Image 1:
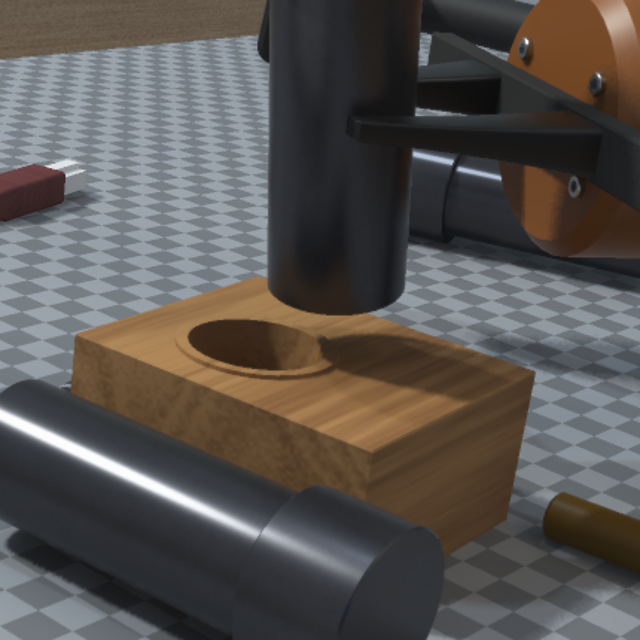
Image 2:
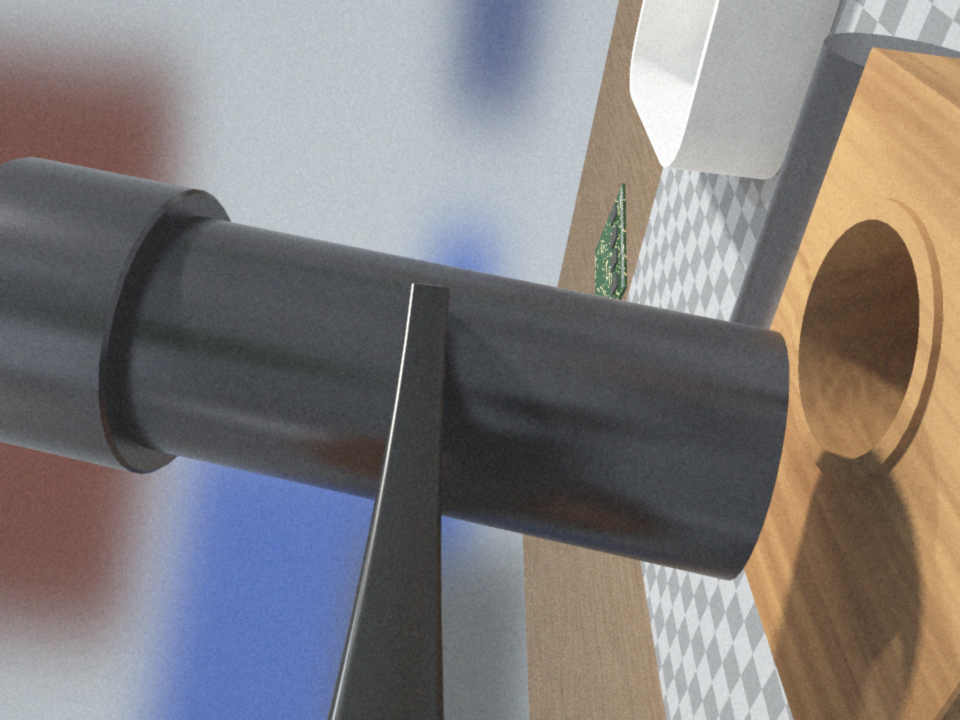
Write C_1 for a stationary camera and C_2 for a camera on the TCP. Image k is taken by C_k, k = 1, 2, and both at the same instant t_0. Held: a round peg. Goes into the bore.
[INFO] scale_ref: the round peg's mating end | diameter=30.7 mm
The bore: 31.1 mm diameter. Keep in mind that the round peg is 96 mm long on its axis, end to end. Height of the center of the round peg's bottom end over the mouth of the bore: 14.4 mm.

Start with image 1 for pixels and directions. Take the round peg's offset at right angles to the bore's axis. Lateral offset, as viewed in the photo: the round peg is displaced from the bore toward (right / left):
Right
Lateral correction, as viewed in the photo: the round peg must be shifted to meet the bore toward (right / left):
Left
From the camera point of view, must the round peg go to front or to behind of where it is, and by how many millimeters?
To front, 6 mm
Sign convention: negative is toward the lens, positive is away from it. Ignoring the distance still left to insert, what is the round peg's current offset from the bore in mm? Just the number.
6
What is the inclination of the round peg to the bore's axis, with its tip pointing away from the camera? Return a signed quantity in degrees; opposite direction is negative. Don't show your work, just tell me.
9
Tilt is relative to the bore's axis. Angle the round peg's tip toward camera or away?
toward
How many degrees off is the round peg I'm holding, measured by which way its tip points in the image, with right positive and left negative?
6°
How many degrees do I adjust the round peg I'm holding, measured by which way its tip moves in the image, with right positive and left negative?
-6°
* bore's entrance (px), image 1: (257, 343)
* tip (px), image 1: (335, 282)
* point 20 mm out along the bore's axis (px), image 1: (267, 258)
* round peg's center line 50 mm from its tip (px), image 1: (343, 66)
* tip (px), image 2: (748, 454)
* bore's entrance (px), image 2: (850, 339)
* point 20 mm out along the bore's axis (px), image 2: (700, 323)
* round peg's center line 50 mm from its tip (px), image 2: (353, 370)
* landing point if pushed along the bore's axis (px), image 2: (862, 465)
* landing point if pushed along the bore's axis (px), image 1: (327, 343)
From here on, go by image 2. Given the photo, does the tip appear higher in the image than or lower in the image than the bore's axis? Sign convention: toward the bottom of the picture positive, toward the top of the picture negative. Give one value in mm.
16
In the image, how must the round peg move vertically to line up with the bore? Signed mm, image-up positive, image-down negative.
+16 mm
